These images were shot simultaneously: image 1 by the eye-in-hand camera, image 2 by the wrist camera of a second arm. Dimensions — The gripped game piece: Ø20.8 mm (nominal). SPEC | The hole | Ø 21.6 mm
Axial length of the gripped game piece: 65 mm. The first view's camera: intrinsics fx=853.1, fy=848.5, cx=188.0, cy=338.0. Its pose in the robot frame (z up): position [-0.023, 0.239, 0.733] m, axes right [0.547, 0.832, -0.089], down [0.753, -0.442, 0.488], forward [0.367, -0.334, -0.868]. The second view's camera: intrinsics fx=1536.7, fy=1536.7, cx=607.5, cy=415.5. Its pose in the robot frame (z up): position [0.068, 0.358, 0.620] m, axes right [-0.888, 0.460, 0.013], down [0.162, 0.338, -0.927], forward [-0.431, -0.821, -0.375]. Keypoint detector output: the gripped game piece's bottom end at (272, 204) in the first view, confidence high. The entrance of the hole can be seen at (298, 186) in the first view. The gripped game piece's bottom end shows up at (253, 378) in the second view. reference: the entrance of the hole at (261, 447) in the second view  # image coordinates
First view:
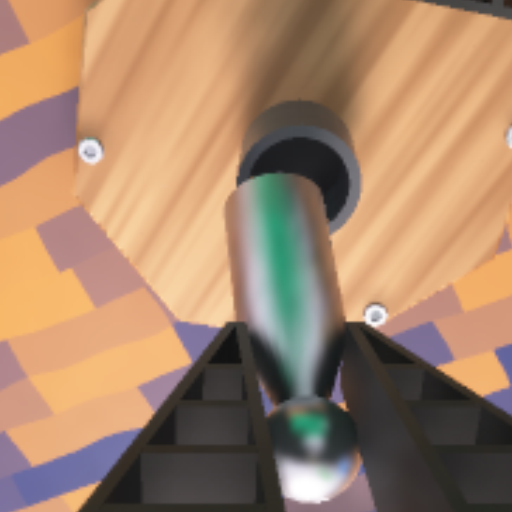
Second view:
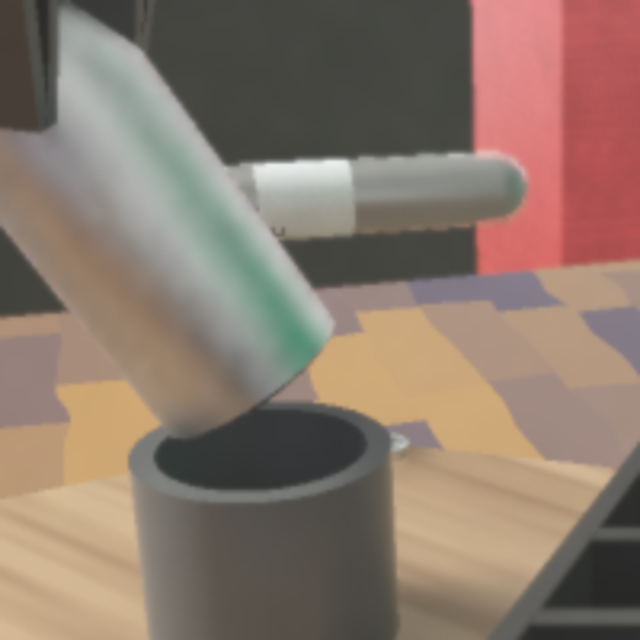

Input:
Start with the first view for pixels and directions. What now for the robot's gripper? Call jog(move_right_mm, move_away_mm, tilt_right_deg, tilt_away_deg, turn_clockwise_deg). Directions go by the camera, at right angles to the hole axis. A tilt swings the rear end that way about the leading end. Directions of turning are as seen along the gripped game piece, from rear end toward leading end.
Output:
jog(5.4, -1.7, -6, -30, 0)

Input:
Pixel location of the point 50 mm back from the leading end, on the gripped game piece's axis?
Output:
(304, 420)

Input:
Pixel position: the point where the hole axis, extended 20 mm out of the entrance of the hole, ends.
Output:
(300, 221)

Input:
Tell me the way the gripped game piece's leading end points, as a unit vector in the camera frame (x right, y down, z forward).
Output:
[-0.06, -0.86, 0.51]

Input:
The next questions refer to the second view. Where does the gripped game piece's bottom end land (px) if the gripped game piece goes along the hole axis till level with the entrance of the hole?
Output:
(257, 427)

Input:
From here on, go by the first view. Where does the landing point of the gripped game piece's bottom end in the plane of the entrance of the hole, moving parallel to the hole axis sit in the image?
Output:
(273, 195)
